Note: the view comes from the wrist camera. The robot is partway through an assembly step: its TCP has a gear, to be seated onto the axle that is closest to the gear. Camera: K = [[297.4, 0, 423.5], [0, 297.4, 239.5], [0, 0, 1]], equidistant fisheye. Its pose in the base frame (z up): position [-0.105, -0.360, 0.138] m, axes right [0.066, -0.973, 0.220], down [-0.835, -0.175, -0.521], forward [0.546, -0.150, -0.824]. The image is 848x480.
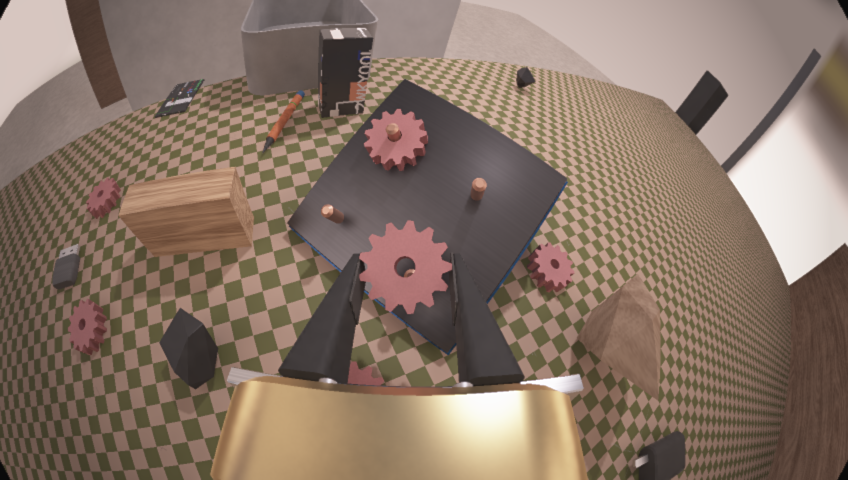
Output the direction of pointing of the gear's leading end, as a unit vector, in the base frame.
[0.43, -0.17, -0.89]

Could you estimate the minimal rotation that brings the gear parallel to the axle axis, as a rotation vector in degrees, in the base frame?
[-5, -1, -2]

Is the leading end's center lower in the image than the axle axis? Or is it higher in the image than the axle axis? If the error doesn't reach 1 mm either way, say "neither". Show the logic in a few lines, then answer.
Leading end at (406, 268), axle at (411, 276)
Gap along the axis ≈ 17.0 mm
Pushed straight on, it lands at (411, 269)
Its miss has a component of 7.1 px up in the image
Scale that way ≈ 2.03 px/mm
Offset = 7.1 / 2.03 = 3.5 mm
Answer: Higher

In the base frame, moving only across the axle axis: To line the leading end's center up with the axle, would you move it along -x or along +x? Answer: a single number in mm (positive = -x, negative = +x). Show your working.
Move right ≈ -0.3 mm, along [0.03, -0.95, 0.30]
Move down in the image ≈ 3.5 mm, along [-0.90, -0.15, -0.40]
x: -0.3 × 0.03 + 3.5 × -0.9 = -3.2 mm
Answer: 3.2
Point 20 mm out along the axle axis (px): (404, 275)
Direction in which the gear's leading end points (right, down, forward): [0.00, 0.13, 0.99]
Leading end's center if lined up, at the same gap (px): (405, 276)
